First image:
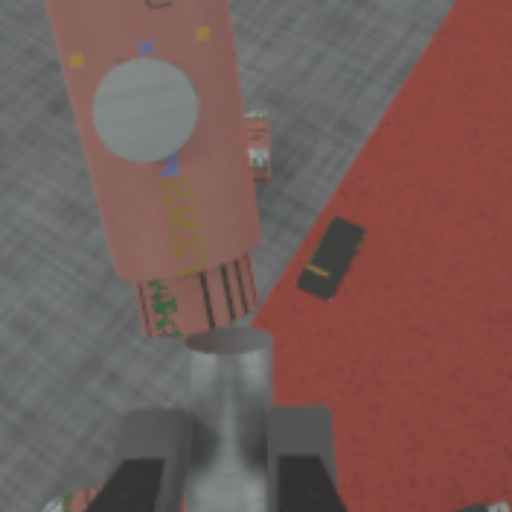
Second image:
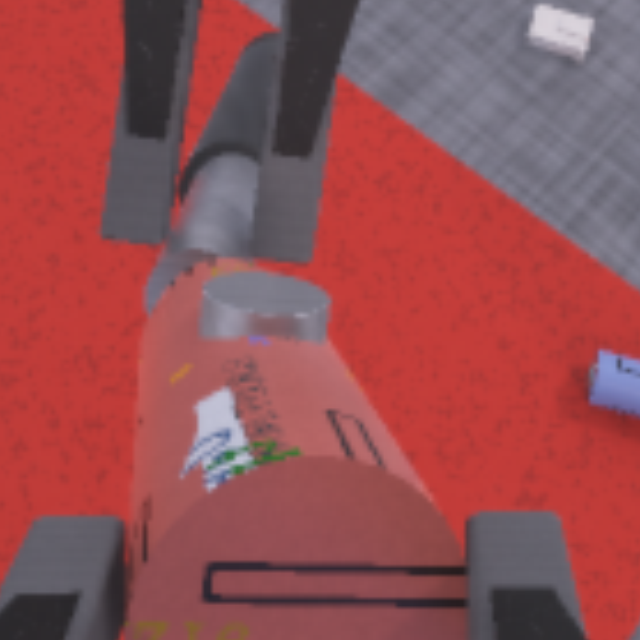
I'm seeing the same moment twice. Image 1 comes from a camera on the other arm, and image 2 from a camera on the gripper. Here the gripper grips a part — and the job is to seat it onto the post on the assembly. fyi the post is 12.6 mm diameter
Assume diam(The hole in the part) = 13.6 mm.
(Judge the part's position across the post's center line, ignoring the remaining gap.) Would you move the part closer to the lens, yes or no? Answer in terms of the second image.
Yes
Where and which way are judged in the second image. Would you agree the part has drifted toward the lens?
No
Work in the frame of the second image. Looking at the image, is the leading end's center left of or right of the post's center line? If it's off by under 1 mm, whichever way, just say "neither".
right
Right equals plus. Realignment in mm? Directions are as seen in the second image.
-4 mm
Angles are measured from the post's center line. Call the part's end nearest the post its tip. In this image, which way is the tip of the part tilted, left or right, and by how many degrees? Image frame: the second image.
Left, 11 degrees
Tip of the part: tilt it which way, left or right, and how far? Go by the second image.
11° to the right
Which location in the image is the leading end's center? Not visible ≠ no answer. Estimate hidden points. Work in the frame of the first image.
x=201, y=315
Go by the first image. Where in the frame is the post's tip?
x=229, y=340
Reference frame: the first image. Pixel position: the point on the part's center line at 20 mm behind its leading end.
x=174, y=176
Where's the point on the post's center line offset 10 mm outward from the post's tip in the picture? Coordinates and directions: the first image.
x=229, y=267
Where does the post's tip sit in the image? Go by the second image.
x=194, y=297
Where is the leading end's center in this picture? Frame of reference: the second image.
x=221, y=324
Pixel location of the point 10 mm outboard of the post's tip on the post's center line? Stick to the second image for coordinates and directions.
x=183, y=325
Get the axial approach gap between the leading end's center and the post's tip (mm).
3
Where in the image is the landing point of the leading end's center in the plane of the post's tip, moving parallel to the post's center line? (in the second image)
x=224, y=316
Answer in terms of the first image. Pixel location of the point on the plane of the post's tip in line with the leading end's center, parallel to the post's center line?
x=201, y=336
